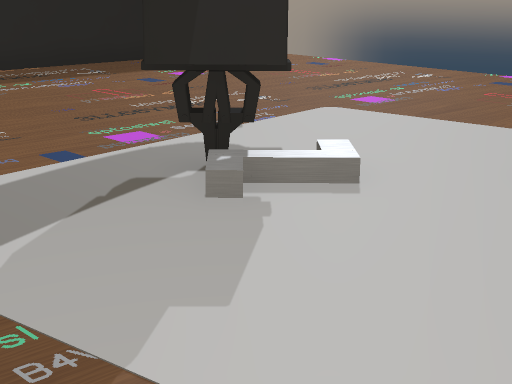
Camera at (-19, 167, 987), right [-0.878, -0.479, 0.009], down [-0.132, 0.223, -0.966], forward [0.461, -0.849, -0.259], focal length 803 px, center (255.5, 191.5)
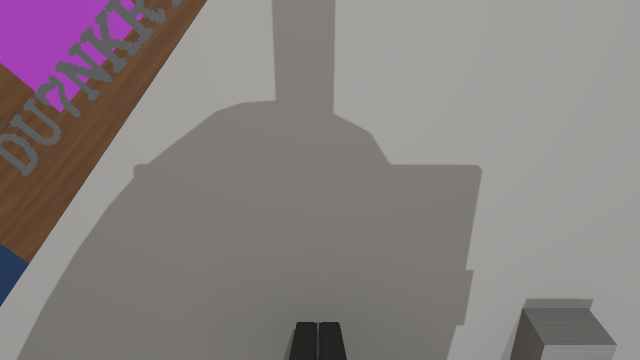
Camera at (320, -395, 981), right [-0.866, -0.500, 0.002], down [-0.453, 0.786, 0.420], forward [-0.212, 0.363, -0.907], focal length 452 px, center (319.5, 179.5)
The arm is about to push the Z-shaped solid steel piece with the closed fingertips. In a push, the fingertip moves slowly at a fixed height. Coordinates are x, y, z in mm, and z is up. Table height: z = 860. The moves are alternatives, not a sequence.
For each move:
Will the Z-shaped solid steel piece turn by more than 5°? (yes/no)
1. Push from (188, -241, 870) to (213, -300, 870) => no
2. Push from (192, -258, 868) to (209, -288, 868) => no
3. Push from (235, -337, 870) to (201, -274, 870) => no
